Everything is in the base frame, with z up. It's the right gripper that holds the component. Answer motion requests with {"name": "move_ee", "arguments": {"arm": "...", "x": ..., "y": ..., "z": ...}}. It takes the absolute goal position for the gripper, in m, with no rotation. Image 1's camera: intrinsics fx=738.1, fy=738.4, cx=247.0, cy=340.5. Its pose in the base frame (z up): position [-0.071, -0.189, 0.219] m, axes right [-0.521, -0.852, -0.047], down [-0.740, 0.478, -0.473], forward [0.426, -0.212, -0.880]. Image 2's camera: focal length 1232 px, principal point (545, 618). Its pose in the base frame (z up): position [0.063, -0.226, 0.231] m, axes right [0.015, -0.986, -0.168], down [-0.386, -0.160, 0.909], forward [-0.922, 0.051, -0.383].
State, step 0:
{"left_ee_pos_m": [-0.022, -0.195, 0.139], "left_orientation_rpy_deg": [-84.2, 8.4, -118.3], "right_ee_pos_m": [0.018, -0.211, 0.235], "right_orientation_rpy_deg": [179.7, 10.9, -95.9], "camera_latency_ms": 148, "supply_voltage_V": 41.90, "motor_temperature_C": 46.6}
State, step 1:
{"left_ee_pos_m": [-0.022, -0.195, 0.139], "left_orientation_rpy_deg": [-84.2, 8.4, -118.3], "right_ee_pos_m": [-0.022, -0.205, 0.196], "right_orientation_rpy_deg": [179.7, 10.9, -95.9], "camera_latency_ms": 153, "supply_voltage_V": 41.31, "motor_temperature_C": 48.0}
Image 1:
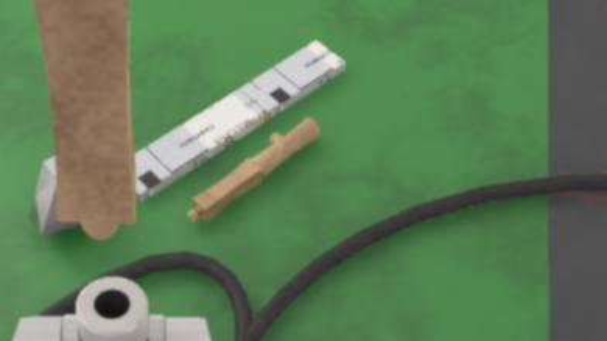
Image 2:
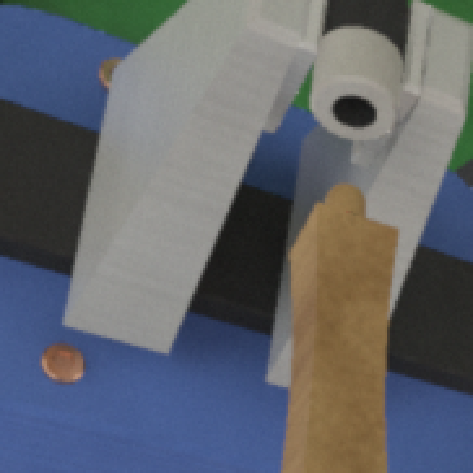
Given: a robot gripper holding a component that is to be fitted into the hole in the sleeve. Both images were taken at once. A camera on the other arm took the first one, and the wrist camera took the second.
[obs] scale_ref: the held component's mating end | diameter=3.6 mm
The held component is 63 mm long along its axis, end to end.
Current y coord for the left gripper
-0.195 m
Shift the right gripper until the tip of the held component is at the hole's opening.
{"name": "move_ee", "arguments": {"arm": "right", "x": -0.024, "y": -0.203, "z": 0.185}}
